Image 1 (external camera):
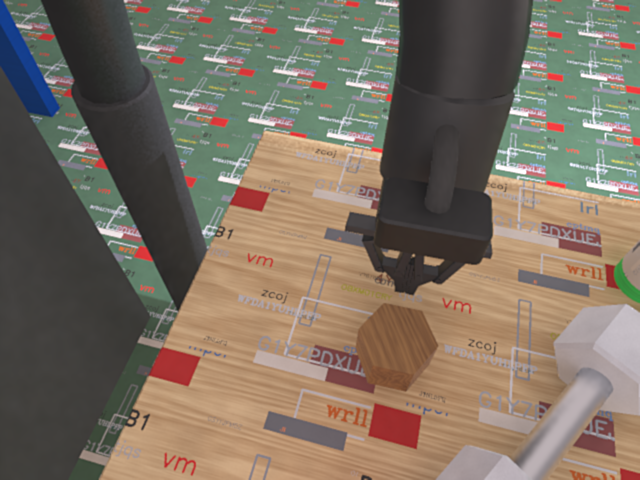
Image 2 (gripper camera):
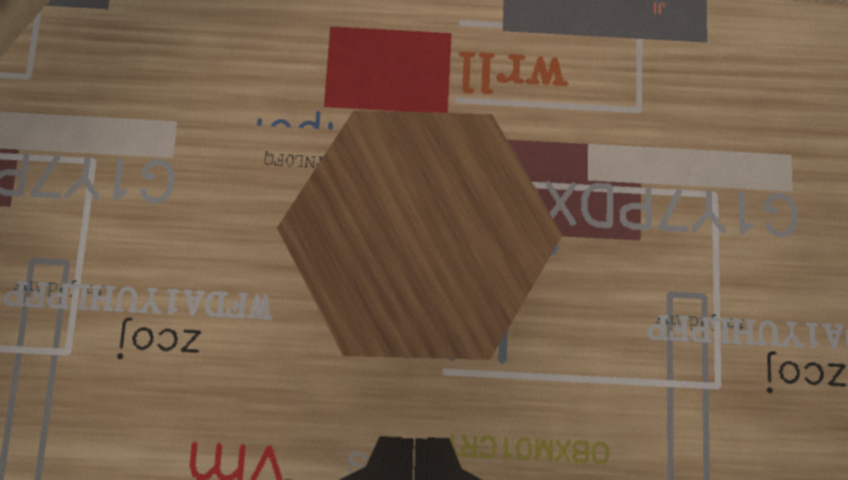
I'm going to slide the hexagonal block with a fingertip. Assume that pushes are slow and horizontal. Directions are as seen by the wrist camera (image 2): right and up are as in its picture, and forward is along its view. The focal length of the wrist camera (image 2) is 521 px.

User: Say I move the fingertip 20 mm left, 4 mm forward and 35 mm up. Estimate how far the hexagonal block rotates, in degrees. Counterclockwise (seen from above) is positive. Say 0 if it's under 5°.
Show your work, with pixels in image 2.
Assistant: The push goes from (413, 461) to (328, 302).
In image 2, it goes mostly up.
The center of mass is at (419, 242).
The push's line passes left of the center of mass.
Pushing up, left of the center of mass, turns it clockwise.
Answer: -20
